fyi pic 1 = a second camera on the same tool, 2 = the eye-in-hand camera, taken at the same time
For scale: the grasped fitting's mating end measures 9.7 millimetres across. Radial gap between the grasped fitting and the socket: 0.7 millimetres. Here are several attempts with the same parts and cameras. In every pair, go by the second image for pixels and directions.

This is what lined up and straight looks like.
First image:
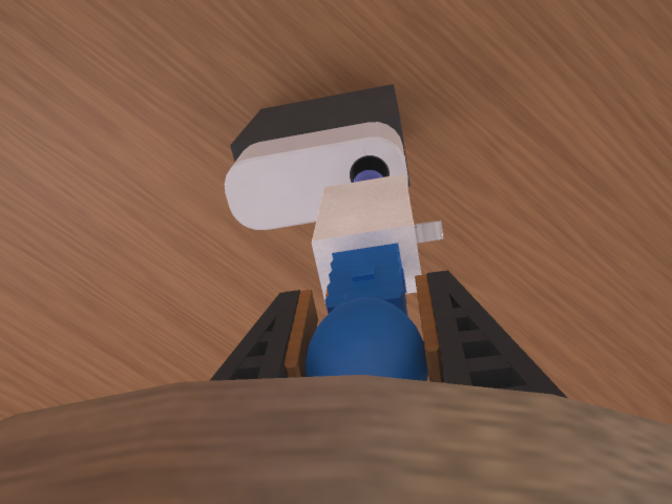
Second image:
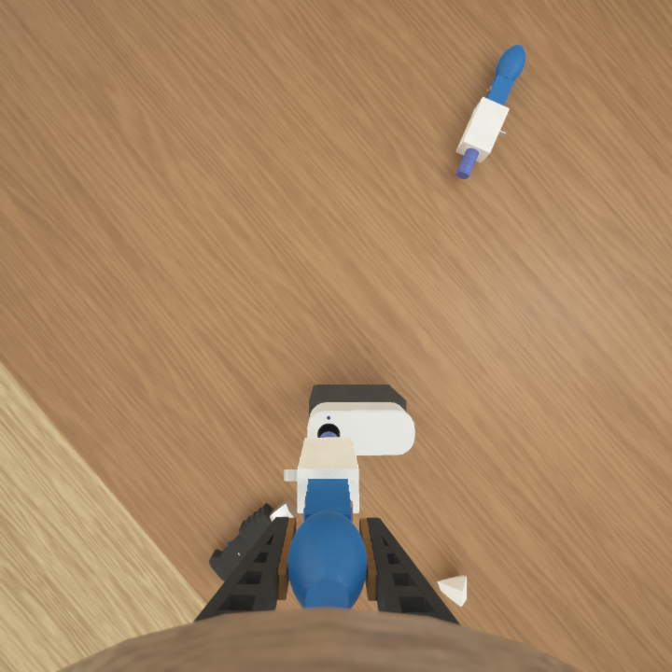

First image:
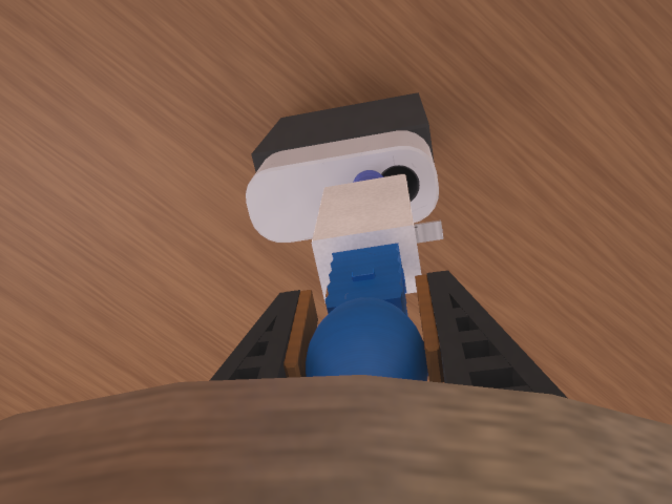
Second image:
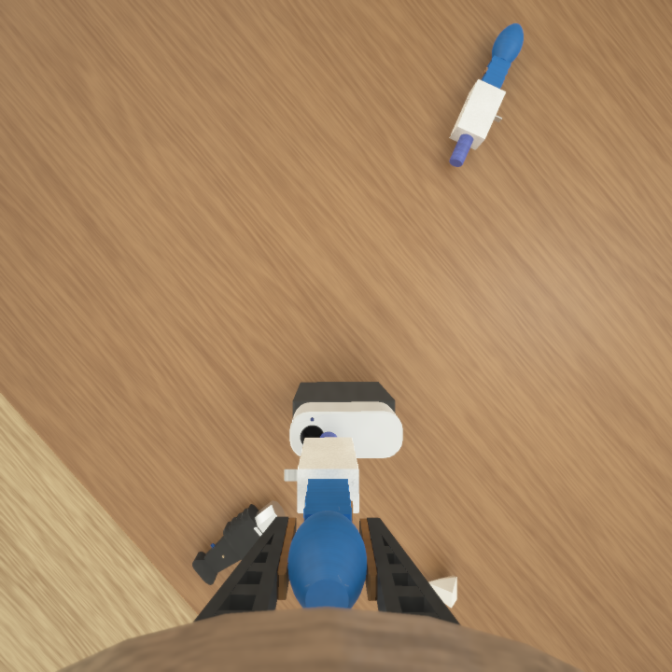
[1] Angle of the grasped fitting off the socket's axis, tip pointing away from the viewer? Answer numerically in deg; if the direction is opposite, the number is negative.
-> 1
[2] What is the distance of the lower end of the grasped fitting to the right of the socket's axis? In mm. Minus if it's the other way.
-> 8.2
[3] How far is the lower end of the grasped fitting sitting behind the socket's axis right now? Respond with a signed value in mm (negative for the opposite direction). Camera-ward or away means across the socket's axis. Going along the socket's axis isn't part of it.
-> 1.3
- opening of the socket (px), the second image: (312, 437)
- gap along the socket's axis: 1.0 mm
